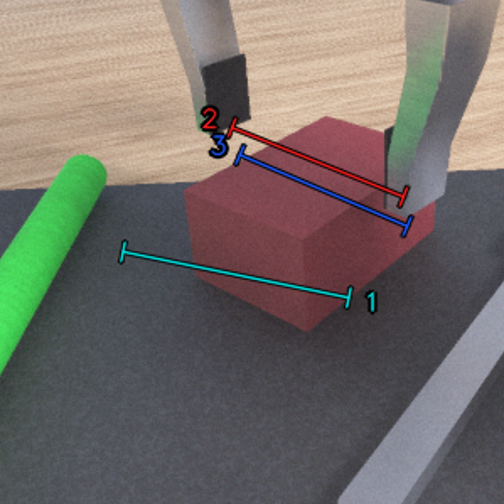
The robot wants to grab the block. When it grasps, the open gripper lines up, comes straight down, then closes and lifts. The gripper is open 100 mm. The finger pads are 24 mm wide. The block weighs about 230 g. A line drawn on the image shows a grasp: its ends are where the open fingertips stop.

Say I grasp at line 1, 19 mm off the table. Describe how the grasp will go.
It slips out as the fingers close.
